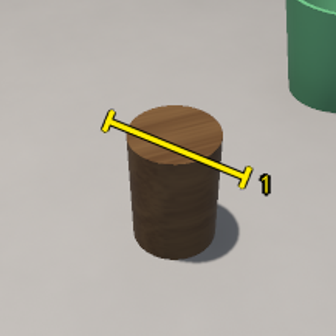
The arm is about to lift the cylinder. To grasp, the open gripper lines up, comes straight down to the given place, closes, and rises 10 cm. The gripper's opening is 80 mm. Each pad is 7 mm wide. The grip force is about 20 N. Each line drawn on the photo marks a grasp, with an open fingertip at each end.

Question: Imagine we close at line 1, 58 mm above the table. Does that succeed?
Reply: Yes
